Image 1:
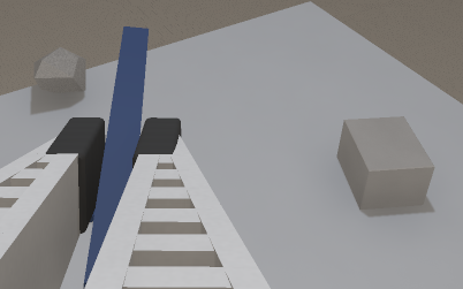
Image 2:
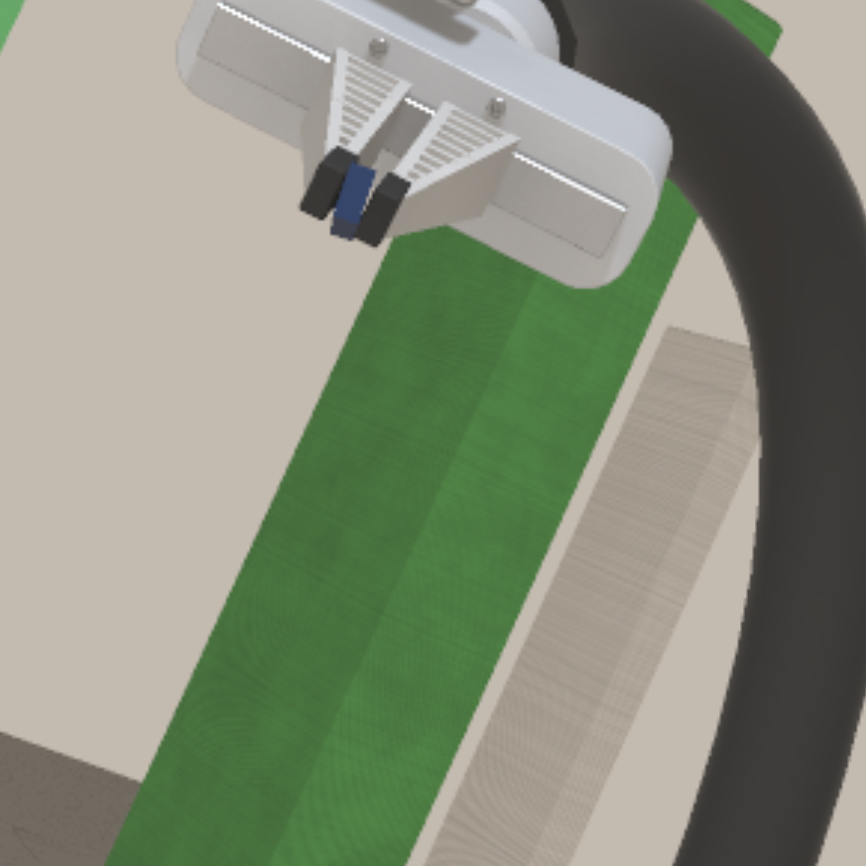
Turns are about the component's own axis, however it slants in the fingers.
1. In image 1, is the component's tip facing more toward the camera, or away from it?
away

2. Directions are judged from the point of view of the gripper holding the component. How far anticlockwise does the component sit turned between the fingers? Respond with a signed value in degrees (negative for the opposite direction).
-8

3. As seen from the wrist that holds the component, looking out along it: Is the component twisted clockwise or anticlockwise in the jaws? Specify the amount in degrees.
clockwise, 8 deg

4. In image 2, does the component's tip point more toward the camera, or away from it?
toward

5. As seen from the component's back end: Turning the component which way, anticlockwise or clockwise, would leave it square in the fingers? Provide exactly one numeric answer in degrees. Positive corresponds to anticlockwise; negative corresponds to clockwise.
+8

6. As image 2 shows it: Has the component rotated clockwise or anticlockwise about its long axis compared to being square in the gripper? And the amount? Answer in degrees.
anticlockwise, 8 deg
